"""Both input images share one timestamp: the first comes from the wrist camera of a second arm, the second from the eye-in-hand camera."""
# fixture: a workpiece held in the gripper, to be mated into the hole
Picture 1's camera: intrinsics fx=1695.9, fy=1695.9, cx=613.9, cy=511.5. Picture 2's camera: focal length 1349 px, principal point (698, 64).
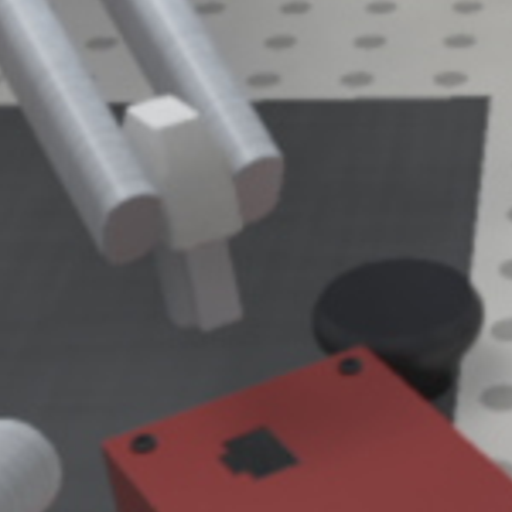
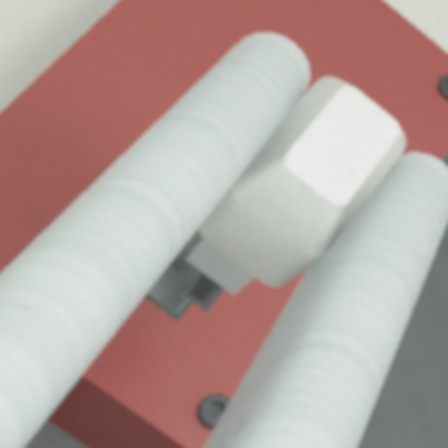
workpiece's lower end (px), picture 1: (208, 312)
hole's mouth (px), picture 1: (259, 452)
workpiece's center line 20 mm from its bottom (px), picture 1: (181, 195)
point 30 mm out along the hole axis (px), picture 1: (232, 295)
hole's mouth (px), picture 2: (182, 264)
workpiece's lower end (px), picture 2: (240, 239)
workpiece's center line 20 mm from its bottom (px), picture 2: (298, 186)
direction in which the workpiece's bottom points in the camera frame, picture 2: [-0.56, 0.38, 0.74]
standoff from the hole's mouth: 25.2 mm
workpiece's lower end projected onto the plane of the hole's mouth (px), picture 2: (172, 306)
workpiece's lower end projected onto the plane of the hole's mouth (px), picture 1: (232, 442)
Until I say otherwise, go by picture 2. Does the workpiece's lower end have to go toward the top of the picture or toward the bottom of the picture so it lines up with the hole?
up
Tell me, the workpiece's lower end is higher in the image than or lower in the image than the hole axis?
lower
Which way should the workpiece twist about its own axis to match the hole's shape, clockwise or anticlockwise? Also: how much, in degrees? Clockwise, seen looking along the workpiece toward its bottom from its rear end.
0°
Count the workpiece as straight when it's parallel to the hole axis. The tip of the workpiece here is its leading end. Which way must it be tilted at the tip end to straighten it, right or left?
left
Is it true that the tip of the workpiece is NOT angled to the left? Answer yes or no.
yes
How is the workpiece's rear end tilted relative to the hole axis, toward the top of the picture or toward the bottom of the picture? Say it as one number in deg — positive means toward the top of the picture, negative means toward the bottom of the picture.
-4
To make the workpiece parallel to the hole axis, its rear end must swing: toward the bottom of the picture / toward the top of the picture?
up
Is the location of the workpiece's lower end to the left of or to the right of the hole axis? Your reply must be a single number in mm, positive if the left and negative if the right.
0.2
